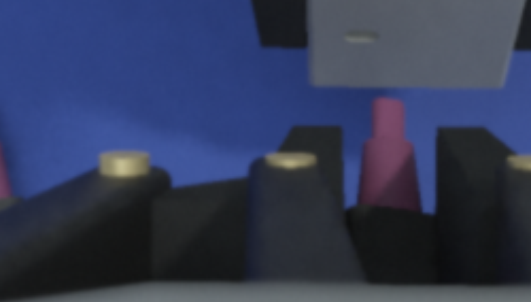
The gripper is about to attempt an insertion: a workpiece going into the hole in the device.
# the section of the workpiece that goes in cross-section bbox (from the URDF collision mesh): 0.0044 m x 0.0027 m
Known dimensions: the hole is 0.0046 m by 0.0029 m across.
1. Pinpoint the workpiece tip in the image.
(387, 103)

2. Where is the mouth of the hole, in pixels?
(361, 36)

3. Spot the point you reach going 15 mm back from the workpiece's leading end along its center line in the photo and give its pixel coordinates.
(389, 211)

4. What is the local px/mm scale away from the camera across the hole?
3.8

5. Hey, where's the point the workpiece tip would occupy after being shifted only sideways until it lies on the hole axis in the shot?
(361, 89)

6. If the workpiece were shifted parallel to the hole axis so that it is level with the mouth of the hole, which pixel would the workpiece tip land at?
(387, 50)

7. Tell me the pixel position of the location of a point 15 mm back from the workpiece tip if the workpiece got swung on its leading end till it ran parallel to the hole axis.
(388, 211)

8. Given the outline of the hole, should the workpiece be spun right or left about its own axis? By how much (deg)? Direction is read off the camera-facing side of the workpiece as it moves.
Unclear from this view: somewhere between 38° left and 8° left. I'd look again from closer, or from another side.

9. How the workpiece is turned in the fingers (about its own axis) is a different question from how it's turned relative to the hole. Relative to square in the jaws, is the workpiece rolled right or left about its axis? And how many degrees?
Unclear from this view: somewhere between 2° left and 28° right. I'd look again from closer, or from another side.

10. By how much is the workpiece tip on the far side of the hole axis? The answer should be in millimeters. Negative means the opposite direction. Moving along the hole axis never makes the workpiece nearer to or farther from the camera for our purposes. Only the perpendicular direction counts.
3.8

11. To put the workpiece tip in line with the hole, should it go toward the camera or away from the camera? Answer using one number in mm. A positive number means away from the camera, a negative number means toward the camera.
-3.8

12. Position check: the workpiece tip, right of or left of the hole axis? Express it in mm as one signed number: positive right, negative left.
3.4

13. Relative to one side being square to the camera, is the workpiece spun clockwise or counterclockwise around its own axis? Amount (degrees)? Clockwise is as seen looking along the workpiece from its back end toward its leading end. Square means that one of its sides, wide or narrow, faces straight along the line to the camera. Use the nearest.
Unclear from this view: probably between 36° clockwise and 5° clockwise. A closer look or another angle would help.
